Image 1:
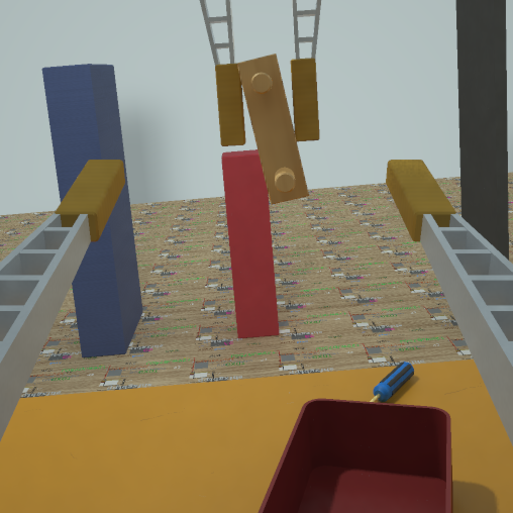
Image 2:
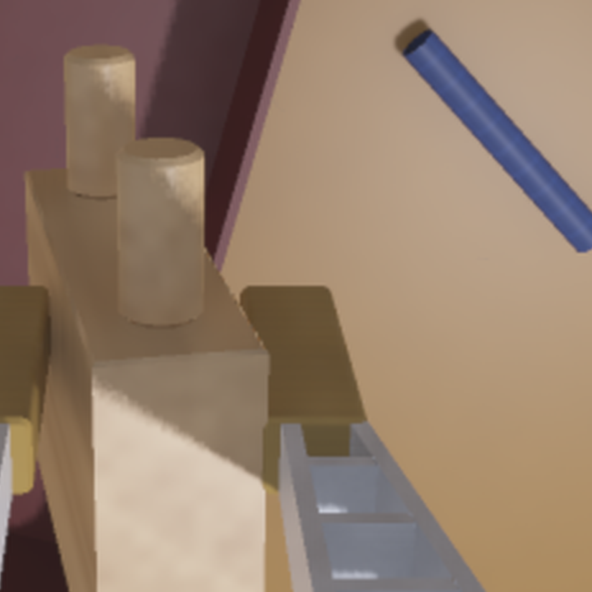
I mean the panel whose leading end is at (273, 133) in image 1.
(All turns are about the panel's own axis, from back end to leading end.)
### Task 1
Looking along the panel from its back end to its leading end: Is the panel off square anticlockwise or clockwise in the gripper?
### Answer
clockwise
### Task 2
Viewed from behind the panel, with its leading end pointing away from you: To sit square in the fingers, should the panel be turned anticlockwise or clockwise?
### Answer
anticlockwise
